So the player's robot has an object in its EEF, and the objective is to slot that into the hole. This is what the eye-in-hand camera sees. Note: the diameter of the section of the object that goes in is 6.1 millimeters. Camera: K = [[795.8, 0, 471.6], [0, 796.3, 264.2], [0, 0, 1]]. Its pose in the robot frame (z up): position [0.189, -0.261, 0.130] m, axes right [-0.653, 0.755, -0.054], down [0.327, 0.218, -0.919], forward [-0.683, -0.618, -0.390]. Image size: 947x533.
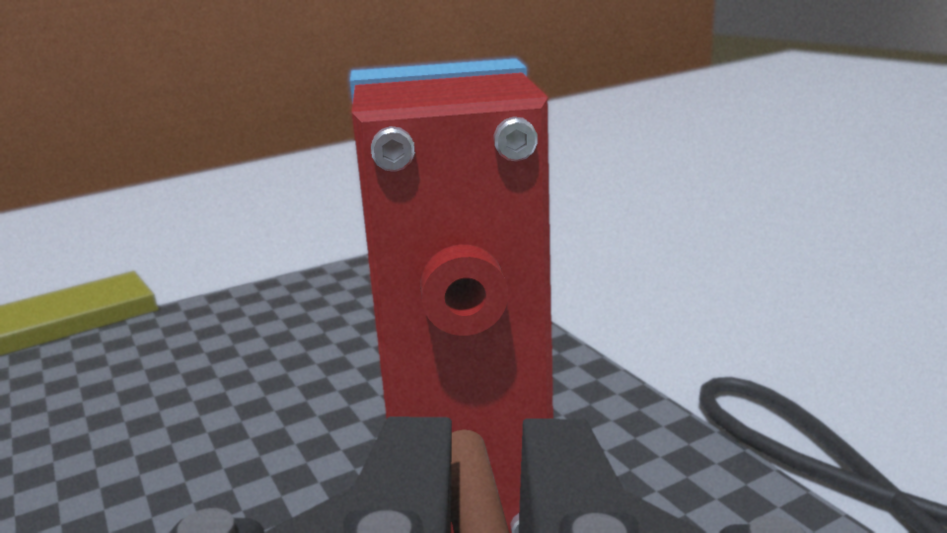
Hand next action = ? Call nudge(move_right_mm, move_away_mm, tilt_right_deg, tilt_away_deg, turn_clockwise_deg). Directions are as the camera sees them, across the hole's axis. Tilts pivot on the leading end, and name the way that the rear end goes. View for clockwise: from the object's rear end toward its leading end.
nudge(4.8, -8.6, -2, -3, 0)
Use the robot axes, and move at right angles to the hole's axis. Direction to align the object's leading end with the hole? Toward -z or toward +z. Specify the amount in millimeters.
+z, 9.1 mm
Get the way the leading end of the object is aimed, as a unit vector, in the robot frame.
[-0.65, -0.76, 0.04]
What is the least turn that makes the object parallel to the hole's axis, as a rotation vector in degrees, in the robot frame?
[2, -2, -2]
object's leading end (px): [461, 449]
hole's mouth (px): [465, 296]
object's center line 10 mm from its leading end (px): [474, 502]
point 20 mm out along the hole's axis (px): [481, 360]
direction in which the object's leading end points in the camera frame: [-0.16, -0.42, 0.89]
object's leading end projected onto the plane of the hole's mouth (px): [445, 351]
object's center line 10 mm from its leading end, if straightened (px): [470, 500]
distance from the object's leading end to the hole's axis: 9.8 mm
